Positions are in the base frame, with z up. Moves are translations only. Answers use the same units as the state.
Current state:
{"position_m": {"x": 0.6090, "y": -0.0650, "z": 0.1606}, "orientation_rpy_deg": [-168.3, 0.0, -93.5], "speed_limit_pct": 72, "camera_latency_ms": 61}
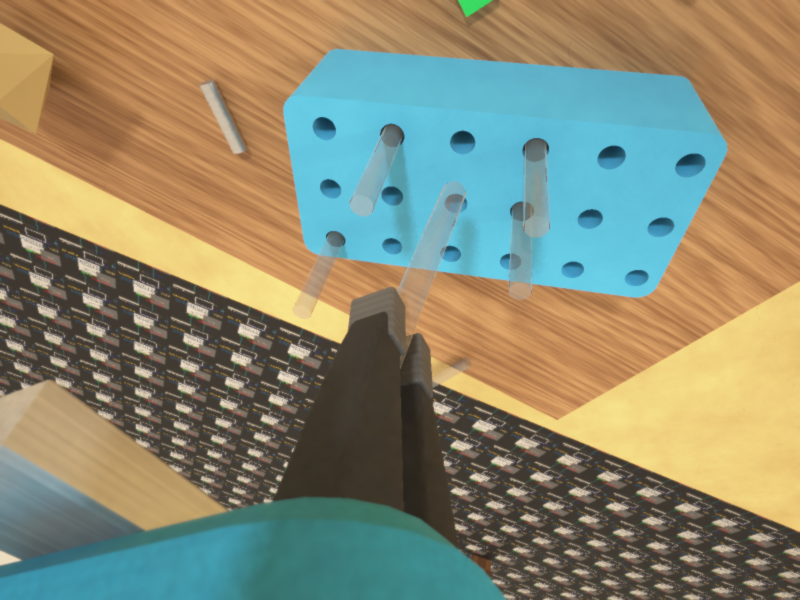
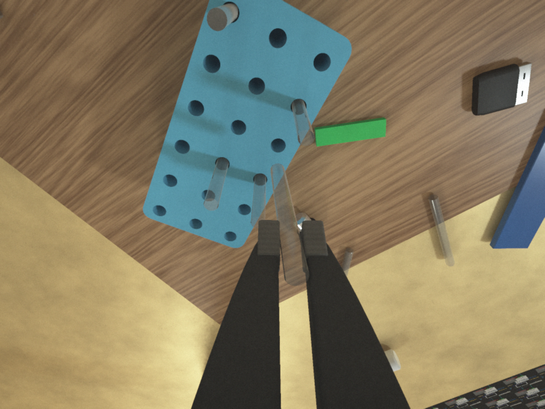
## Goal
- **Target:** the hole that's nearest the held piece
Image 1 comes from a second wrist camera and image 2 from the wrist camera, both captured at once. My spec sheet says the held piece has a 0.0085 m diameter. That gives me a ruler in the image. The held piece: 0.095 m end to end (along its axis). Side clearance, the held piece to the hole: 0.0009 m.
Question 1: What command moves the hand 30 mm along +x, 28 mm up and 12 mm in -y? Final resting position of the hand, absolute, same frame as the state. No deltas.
{"x": 0.6390, "y": -0.0770, "z": 0.1886}
